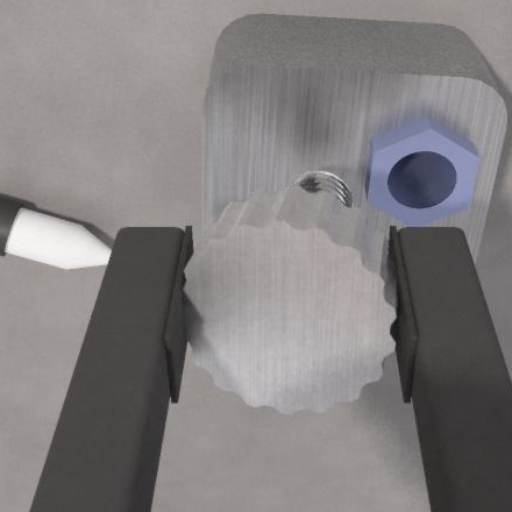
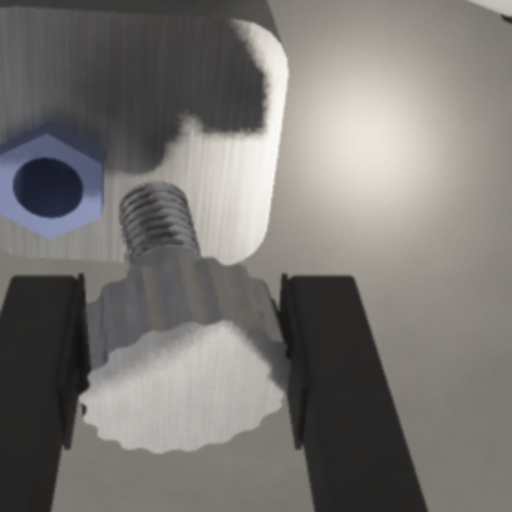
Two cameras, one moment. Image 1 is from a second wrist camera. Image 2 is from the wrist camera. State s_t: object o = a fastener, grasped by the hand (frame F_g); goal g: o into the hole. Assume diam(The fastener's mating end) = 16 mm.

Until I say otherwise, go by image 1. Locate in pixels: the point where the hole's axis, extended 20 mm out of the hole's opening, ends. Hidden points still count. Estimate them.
[435, 232]
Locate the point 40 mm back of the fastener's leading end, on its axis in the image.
[291, 294]
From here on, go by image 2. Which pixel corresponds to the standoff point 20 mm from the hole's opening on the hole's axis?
[33, 237]
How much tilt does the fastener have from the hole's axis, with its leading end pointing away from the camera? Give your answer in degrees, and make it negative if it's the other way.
-8
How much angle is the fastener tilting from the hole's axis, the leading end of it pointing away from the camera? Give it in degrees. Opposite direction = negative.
-8
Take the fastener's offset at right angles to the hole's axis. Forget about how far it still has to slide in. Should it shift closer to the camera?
No
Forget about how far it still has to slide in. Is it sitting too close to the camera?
Yes
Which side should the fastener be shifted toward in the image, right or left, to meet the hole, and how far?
Left, 24.1 mm
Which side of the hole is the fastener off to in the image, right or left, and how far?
Right, 24.1 mm
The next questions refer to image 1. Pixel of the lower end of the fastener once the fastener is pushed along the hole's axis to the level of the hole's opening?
[318, 180]
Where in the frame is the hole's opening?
[422, 180]
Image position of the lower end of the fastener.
[320, 200]
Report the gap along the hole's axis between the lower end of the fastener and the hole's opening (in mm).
7.9 mm
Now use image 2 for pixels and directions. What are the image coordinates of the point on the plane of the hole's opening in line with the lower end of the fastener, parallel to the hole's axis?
[154, 188]
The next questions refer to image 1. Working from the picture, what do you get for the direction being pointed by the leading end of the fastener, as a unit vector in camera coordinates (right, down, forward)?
[0.16, -0.33, 0.93]
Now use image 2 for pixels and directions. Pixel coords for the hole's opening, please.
[48, 188]
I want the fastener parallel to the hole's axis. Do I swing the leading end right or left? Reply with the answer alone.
Right
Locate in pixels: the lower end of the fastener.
[152, 206]
